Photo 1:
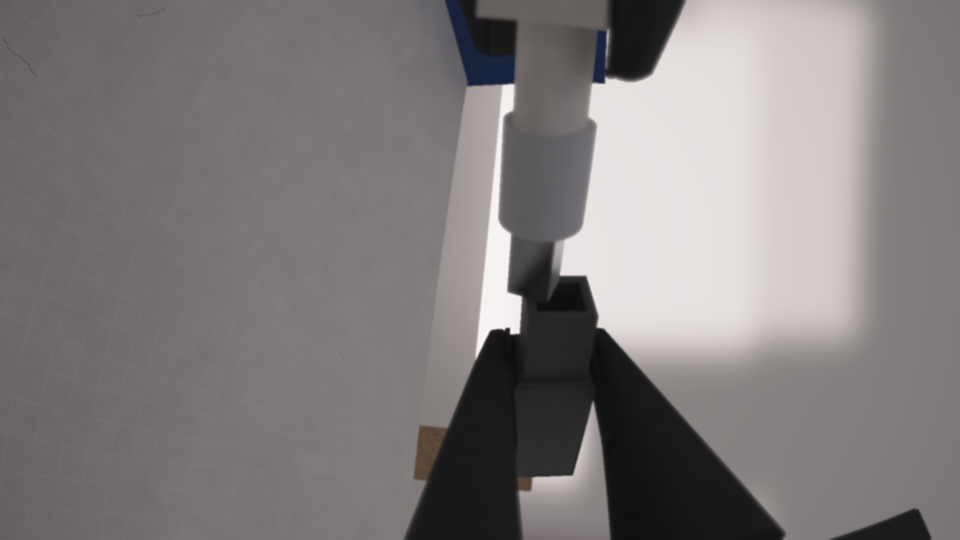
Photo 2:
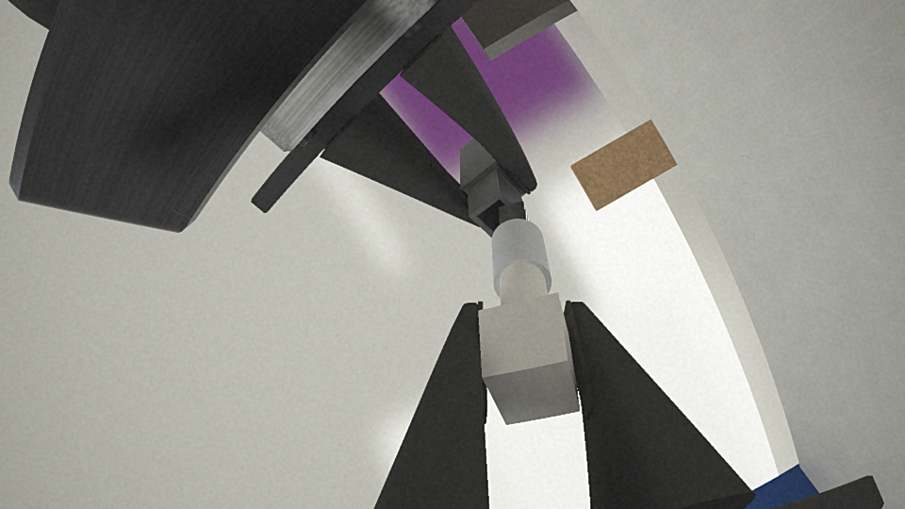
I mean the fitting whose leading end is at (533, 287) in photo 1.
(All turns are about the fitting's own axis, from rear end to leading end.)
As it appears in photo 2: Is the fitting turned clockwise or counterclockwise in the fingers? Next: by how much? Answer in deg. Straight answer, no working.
Counterclockwise, 19°
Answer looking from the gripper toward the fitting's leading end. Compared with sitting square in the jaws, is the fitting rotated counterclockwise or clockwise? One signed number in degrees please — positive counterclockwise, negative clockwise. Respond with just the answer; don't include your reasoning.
19
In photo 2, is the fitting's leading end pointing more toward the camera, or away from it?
Away
